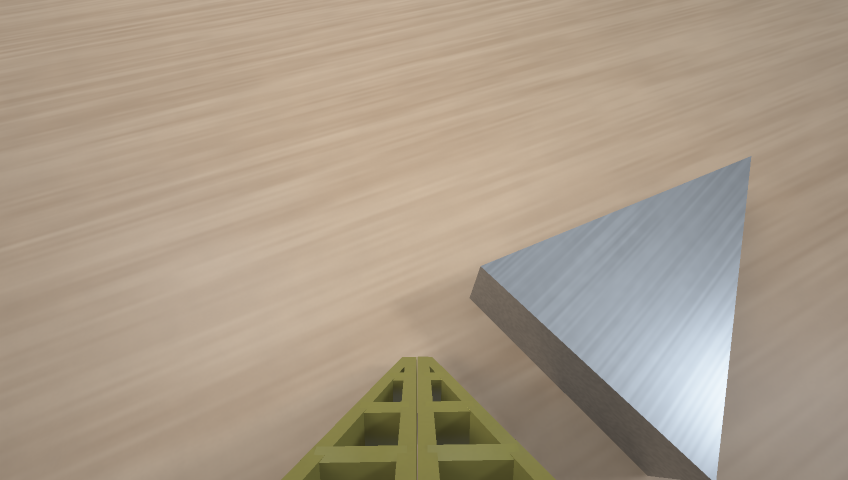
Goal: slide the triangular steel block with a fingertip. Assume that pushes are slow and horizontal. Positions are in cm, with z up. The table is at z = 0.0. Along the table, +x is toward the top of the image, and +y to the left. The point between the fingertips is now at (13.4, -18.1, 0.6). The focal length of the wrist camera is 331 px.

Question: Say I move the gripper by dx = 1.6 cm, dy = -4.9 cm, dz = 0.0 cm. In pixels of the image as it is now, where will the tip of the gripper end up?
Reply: (582, 309)

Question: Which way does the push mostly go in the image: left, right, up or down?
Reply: right

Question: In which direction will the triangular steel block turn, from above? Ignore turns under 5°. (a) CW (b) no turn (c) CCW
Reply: b
